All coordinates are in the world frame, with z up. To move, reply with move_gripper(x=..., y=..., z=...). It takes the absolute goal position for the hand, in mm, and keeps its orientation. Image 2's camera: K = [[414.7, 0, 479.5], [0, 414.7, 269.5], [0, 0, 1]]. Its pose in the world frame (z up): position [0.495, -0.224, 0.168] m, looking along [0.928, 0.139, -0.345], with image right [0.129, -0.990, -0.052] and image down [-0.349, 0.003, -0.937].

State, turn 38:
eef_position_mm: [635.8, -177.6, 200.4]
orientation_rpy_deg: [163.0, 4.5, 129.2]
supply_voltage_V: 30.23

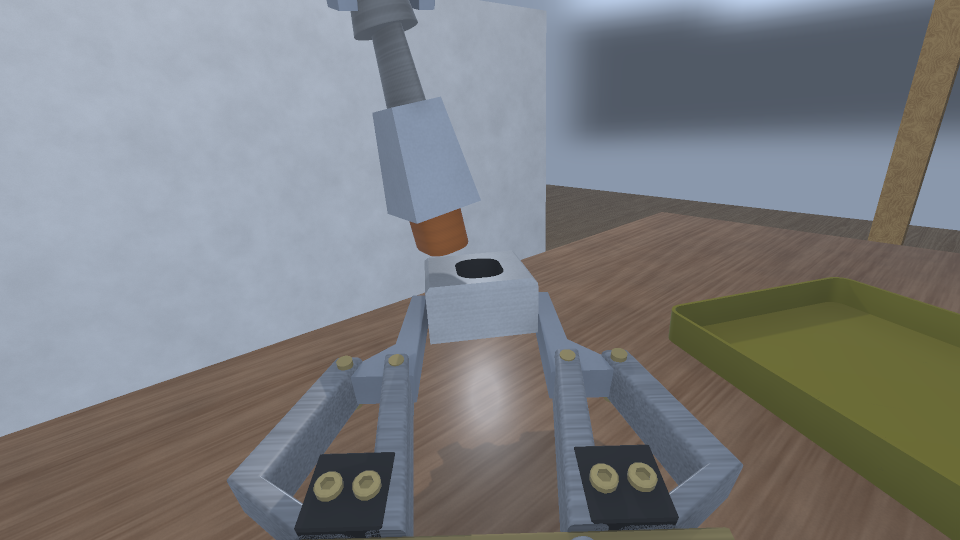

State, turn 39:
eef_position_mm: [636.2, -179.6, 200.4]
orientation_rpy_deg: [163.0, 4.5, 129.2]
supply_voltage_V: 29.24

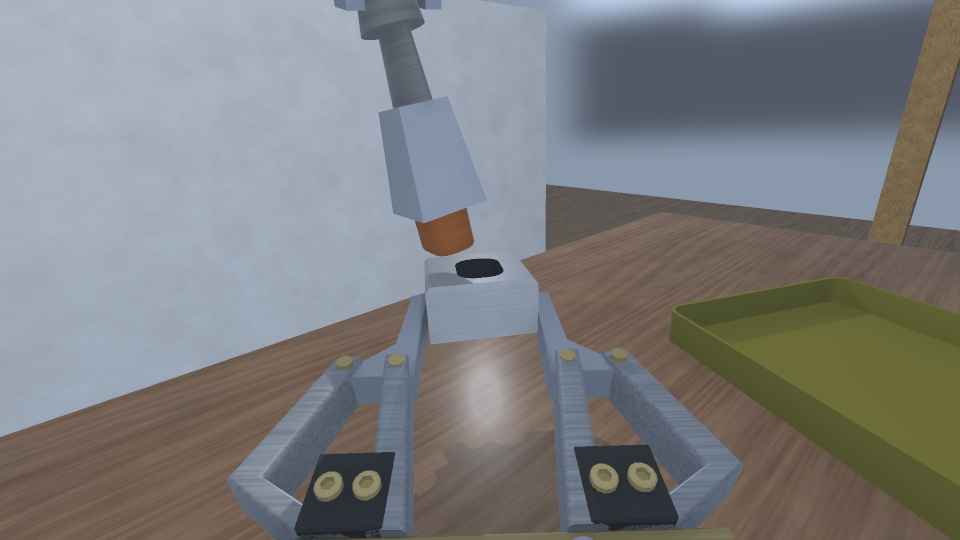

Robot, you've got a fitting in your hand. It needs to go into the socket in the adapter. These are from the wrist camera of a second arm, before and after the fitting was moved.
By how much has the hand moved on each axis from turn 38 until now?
[0.4, -2.0, 0.0]
